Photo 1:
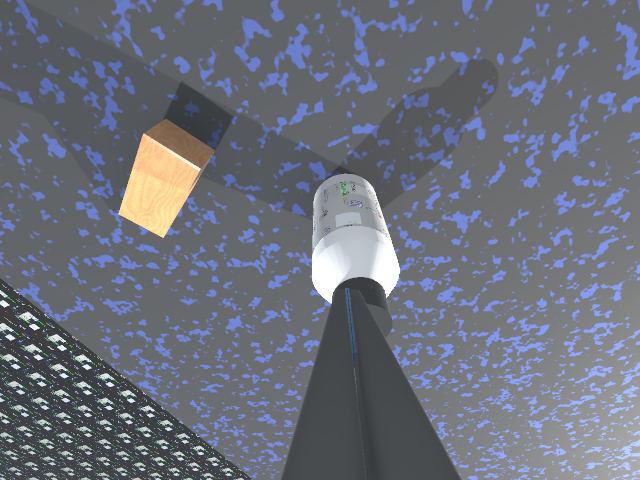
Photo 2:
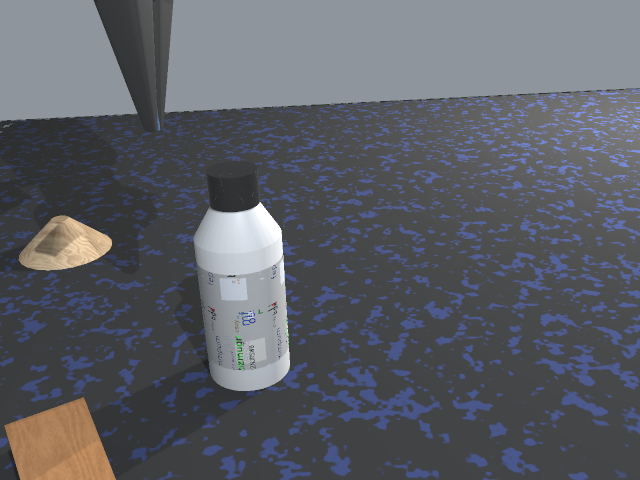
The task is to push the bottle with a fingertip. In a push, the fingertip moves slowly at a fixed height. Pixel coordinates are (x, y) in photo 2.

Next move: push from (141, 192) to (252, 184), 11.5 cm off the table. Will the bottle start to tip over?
Yes
